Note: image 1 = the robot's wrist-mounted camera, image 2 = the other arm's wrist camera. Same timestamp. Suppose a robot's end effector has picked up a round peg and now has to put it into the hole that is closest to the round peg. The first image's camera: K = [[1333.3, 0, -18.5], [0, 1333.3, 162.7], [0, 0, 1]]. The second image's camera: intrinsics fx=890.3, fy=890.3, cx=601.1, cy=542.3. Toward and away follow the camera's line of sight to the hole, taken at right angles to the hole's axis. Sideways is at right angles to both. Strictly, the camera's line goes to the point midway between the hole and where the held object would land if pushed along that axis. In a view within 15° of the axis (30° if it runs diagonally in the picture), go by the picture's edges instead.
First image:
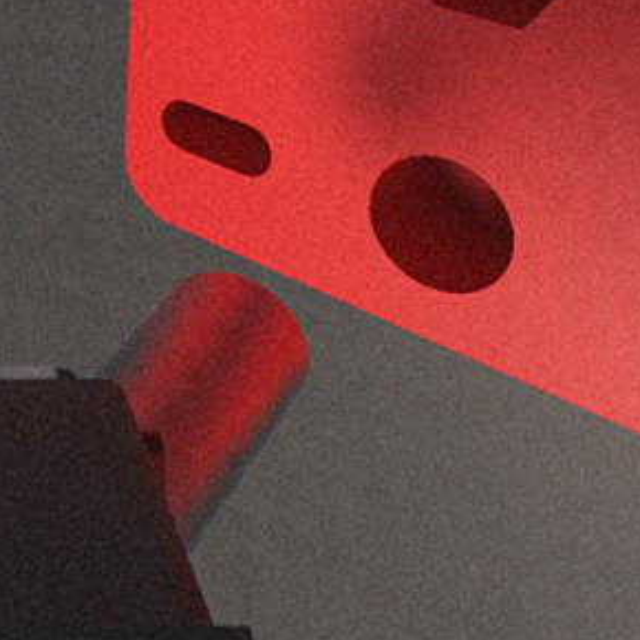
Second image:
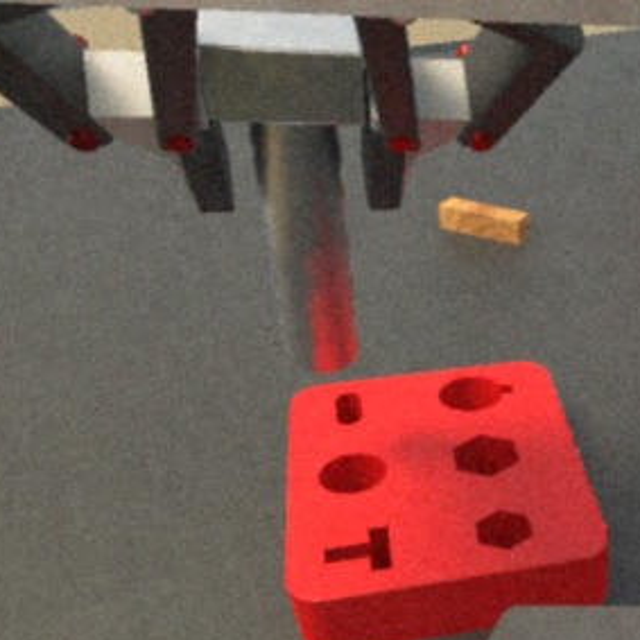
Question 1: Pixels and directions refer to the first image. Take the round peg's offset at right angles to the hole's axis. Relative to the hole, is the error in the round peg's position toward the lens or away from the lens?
Away from the lens
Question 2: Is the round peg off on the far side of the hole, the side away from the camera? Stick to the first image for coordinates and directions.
Yes
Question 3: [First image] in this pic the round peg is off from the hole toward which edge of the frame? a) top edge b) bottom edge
a
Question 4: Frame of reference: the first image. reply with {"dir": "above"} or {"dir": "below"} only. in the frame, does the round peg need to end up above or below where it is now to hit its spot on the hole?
{"dir": "below"}
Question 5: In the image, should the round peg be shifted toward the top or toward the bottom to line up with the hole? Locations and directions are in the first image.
Toward the bottom
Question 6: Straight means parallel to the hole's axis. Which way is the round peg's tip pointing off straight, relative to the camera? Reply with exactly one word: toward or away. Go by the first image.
away
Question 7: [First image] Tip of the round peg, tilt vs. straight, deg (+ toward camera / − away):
-10.8°
